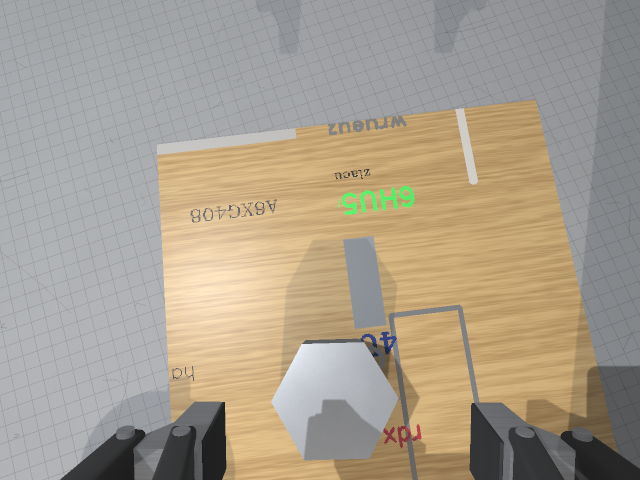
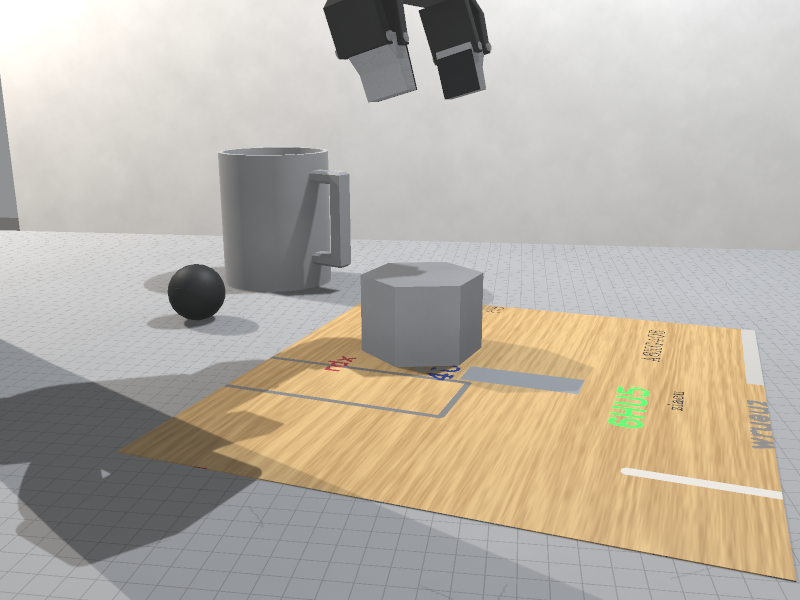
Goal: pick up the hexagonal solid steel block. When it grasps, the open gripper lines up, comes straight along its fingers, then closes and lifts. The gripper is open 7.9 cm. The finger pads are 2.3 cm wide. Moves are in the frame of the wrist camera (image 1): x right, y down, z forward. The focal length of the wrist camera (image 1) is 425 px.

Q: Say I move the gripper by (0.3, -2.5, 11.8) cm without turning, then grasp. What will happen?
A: The fingers miss it, and close on air.

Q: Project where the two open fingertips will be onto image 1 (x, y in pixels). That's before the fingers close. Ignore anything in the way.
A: (273, 304) and (405, 304)

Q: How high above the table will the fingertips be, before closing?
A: 3.2 cm

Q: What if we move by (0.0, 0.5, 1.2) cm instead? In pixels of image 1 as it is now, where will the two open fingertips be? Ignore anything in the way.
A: (233, 434) and (457, 435)

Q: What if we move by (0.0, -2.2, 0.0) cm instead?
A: (225, 366) and (470, 367)

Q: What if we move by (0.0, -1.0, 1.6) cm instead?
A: (235, 388) and (454, 389)

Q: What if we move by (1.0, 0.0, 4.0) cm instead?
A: (269, 391) and (459, 392)
